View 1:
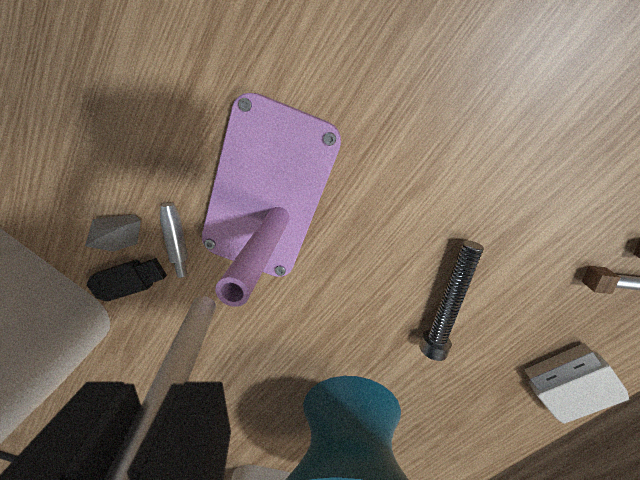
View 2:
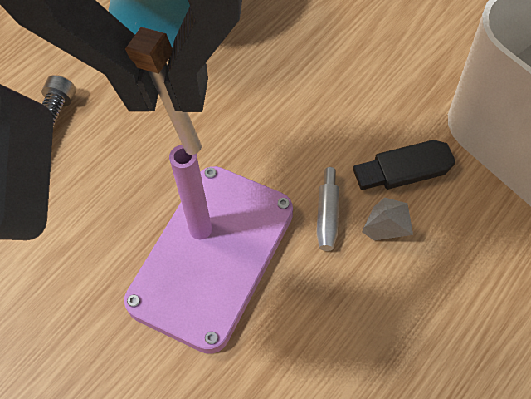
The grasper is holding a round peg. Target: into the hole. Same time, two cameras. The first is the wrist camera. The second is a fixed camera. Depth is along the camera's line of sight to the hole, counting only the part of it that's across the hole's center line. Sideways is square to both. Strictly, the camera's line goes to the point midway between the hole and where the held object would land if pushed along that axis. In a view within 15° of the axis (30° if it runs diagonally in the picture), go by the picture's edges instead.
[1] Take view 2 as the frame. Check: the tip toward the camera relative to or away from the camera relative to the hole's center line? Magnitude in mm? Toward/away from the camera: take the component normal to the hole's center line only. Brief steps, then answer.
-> View 2: tip at (193, 148), hole at (182, 156)
View 1: tip at (204, 304), hole at (232, 292)
Let g be the gap along the axis, d the offset away from view 2's camera, and s the offset to the right in view 2
s ≈ 4.5 mm
In view 2 it looks 2.0 mm out along the axis: 0.54 g + 0.84 d - 0.01 s = 2.0
In view 1 it looks -4.7 mm across the axis (right is positive): 0.78 d - 0.62 s = -4.7
Solving: g = 7.6 mm, d = -2.4 mm
Final answer: toward, 2.4 mm

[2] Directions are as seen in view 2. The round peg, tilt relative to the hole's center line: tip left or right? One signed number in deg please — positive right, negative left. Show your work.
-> Tip at (193, 148)
50 mm back along its center line: (152, 55)
If it were straight, that would be at (174, 60)
The difference has a component of 20.9 px left
At about 3.27 px/mm, that's 20.9 / 3.27 = 6.4 mm
Its rear end leans asin(6.4 / 50) = 7° that way, so its tip points right
Final answer: 7

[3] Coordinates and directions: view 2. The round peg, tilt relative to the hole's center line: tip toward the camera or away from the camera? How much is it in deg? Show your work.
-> If it were straight, the round peg would be seen about 33° from end-on
It's seen about 38° from end-on
Its rear end leans 38 - 33 = 5° away from the camera, so its tip points toward the camera
Final answer: toward, 5 deg
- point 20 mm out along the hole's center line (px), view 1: (203, 339)
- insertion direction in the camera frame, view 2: [0.03, 0.47, 0.88]
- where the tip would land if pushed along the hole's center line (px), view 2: (195, 158)
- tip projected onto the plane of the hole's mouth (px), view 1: (215, 289)

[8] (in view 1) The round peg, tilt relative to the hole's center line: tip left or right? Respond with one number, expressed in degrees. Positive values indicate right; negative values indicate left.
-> -8

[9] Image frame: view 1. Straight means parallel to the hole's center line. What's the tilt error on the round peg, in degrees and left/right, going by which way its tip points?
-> 8° left

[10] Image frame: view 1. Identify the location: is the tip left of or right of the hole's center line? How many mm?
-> left, 4.6 mm

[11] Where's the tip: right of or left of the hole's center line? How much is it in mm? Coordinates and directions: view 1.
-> left, 4.6 mm
